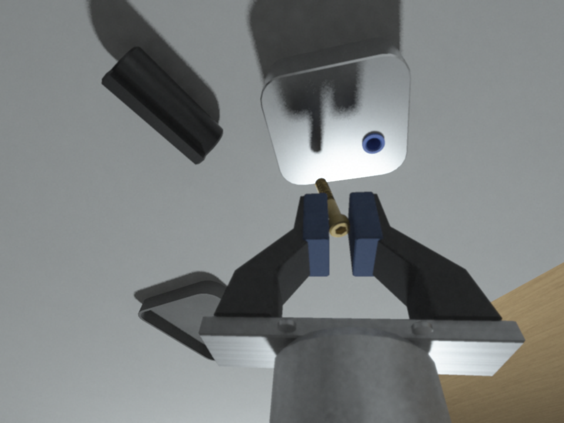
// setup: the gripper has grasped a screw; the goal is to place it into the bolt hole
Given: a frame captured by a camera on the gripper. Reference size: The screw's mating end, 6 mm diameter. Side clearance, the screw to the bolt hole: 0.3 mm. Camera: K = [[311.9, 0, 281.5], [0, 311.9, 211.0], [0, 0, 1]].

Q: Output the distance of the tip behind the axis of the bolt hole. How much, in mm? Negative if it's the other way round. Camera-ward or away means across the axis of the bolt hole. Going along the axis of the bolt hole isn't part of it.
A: 10

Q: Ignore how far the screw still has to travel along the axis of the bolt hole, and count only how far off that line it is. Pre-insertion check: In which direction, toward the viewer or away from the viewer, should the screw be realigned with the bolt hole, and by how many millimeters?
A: Toward the viewer, 10 mm

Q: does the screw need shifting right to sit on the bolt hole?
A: yes

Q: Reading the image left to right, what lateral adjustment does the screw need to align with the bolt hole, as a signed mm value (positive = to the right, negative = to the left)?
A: +27 mm

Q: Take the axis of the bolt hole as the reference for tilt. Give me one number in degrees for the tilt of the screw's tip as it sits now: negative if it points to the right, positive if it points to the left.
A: +13°

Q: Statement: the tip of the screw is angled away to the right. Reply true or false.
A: false

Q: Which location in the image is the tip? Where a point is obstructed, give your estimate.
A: (320, 182)

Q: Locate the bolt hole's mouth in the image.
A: (373, 144)

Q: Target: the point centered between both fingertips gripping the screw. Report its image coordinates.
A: (337, 212)

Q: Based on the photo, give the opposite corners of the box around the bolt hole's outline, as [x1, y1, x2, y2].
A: [366, 138, 380, 150]

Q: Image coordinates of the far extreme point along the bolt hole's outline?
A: (374, 150)

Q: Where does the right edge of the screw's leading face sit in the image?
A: (326, 180)

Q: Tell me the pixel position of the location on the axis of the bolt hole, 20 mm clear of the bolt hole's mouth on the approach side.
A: (380, 169)

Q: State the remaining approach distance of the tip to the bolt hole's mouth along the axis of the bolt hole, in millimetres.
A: 10 mm

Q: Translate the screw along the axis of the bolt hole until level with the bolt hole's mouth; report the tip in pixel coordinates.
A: (320, 170)

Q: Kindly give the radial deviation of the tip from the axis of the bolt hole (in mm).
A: 29
